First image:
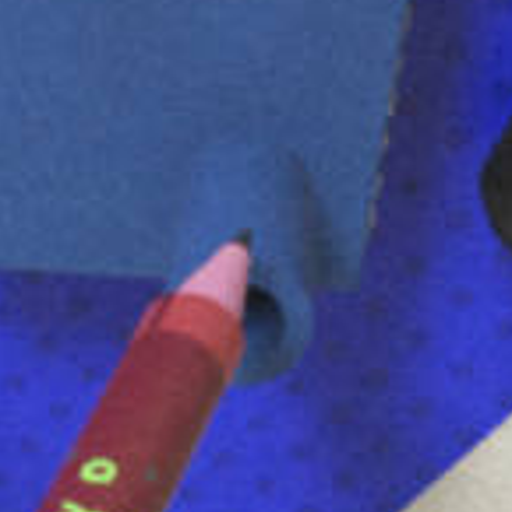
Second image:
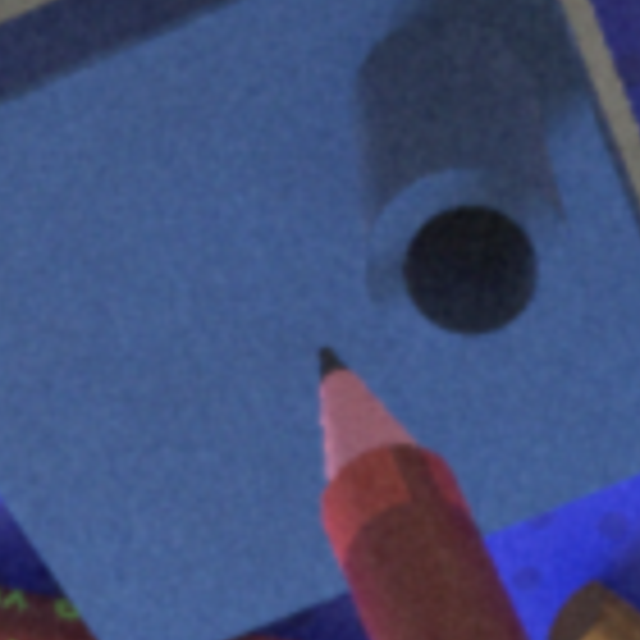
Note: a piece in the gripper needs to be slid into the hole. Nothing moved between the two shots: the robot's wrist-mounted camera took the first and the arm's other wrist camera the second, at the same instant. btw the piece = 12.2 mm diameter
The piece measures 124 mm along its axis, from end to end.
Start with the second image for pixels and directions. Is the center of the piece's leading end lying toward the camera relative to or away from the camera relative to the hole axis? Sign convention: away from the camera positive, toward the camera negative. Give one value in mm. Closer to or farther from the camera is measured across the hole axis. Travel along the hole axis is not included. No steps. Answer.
5
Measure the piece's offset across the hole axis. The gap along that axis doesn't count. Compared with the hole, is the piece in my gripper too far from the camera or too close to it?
It's too far from the camera.
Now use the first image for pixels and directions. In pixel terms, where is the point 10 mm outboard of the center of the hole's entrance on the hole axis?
(233, 365)
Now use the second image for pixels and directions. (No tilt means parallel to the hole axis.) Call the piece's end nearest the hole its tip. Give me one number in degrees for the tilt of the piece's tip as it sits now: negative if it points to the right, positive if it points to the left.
+12°
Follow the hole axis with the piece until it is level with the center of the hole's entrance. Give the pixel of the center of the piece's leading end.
(323, 334)
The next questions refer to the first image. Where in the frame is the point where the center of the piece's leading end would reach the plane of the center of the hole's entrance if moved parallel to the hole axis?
(247, 219)
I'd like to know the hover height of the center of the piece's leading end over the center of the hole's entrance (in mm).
3 mm
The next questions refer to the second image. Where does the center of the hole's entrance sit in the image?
(471, 271)
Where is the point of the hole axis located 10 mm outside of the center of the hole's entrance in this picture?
(479, 321)
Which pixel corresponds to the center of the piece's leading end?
(324, 351)
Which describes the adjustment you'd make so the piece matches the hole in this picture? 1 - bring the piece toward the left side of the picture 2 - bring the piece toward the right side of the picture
2
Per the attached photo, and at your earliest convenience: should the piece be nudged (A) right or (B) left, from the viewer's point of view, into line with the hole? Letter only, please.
A
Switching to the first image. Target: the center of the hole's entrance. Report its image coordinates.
(236, 325)
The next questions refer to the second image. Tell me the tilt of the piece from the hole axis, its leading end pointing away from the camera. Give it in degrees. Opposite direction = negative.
-11
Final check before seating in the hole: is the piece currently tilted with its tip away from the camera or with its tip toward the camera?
It is tilted with its tip 11° toward the camera.
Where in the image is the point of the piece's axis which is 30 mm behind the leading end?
(417, 565)
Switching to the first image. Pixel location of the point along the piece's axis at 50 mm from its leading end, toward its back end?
(110, 494)
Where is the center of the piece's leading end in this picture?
(247, 232)
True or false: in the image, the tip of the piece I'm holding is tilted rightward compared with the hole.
True
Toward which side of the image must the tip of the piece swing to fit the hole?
Left
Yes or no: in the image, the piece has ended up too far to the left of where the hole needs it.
No
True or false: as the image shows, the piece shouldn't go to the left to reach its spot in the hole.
False
